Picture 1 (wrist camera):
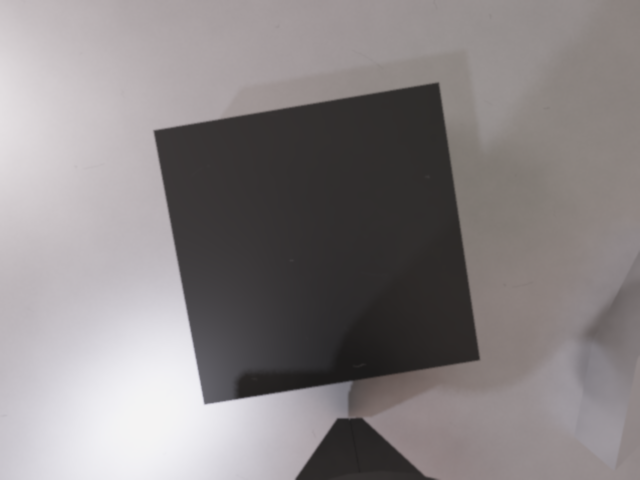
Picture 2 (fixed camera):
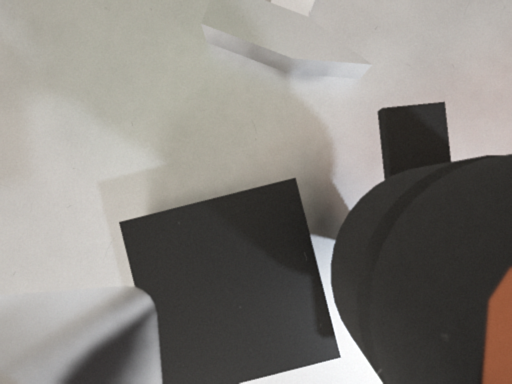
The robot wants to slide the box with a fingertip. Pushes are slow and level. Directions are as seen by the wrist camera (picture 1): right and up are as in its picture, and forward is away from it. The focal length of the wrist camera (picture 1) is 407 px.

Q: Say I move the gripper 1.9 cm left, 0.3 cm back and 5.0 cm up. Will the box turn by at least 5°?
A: Yes

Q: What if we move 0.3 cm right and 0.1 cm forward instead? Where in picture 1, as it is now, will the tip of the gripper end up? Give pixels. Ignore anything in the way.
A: (358, 426)

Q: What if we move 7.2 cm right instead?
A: (542, 427)
